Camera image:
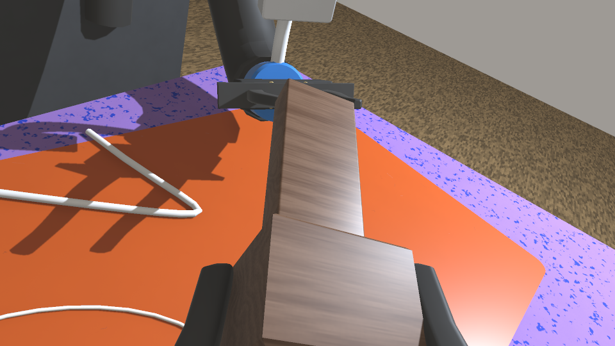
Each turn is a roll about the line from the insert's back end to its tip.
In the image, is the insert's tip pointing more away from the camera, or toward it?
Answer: away
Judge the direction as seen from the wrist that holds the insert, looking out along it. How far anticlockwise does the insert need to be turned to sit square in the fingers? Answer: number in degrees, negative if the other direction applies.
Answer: 25
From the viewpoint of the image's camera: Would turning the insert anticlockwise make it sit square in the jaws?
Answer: yes
